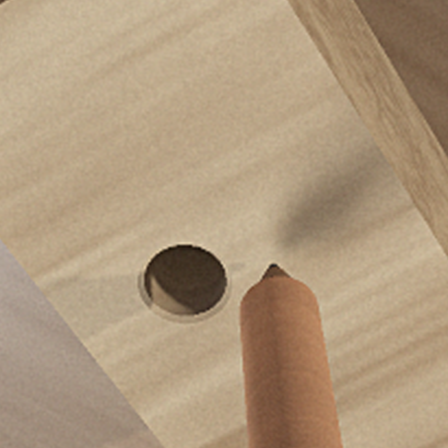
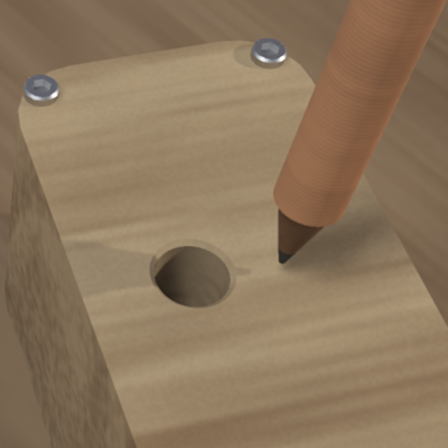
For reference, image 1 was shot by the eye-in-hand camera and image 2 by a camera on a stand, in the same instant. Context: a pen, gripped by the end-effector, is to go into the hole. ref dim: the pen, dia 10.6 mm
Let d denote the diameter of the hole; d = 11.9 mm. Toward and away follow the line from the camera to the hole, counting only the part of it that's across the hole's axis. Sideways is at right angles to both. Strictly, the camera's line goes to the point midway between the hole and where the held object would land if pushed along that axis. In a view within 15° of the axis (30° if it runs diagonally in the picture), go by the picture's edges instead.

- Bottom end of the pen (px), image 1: [273, 266]
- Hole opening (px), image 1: [185, 283]
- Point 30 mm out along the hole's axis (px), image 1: [173, 405]
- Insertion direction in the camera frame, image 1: [-0.06, -0.47, 0.88]
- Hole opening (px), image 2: [192, 272]
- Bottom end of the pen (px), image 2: [281, 261]
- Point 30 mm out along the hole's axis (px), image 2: [229, 139]
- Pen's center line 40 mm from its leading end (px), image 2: [371, 59]
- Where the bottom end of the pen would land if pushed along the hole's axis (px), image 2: [278, 271]
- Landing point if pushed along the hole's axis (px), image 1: [273, 257]
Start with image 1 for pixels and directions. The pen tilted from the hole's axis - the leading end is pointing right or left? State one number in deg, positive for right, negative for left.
-2.9
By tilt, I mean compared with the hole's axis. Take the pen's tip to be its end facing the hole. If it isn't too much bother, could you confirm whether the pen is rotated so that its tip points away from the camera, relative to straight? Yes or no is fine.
Yes
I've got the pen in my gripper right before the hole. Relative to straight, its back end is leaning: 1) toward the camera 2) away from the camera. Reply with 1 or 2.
1
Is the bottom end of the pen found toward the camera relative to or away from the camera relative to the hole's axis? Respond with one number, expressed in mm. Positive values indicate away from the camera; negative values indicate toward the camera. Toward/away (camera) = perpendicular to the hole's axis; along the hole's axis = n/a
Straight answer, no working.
-5.1
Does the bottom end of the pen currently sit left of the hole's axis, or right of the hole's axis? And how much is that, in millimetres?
Right, 12.4 mm
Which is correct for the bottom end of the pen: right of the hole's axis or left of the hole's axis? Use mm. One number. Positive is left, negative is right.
-12.4
